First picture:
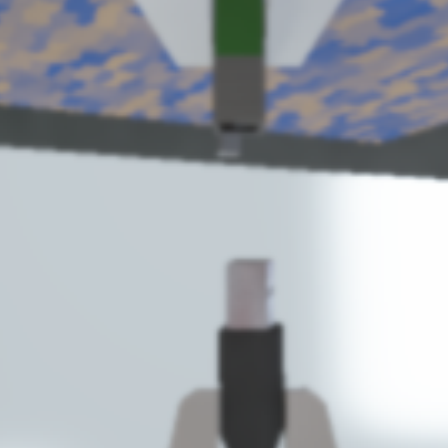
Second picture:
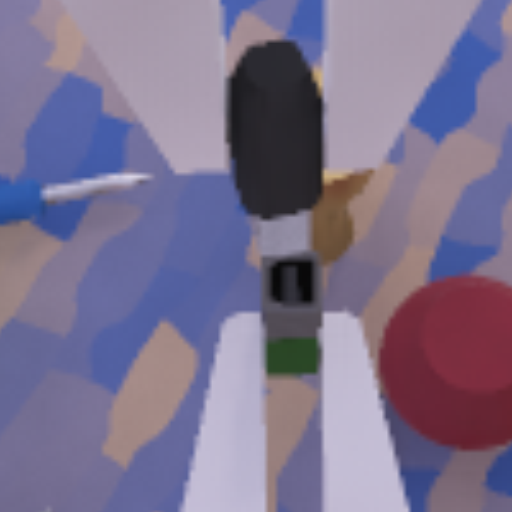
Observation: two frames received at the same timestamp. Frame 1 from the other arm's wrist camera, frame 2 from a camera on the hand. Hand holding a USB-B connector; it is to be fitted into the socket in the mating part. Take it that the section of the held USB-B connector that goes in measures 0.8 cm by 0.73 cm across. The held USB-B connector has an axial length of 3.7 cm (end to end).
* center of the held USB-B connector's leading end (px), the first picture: [250, 260]
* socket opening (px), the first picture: [239, 128]
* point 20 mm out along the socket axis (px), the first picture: [239, 230]
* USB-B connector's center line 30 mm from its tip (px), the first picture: [252, 424]
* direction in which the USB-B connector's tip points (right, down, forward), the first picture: [-0.01, -1.00, 0.05]
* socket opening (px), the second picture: [291, 281]
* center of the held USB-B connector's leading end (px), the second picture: [278, 234]
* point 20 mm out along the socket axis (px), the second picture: [291, 231]
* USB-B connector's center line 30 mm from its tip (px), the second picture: [275, 100]
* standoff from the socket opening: 26 mm
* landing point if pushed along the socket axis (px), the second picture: [279, 299]
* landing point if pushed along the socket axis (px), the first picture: [249, 124]

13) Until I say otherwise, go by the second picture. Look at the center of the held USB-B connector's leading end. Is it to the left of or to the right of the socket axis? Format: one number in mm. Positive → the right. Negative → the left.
-2

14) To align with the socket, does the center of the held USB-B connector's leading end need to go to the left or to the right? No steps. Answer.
right

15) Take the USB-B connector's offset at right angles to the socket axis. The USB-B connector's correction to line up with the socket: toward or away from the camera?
Away

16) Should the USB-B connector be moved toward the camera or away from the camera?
away from the camera

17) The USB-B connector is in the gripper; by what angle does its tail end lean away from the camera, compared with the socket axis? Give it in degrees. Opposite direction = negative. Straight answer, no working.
10

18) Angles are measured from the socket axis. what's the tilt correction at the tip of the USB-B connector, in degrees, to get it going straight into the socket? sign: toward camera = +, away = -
-10°

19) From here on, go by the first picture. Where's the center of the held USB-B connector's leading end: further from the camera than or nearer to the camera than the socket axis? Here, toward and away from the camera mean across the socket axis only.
nearer

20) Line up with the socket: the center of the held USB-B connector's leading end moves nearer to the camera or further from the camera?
further
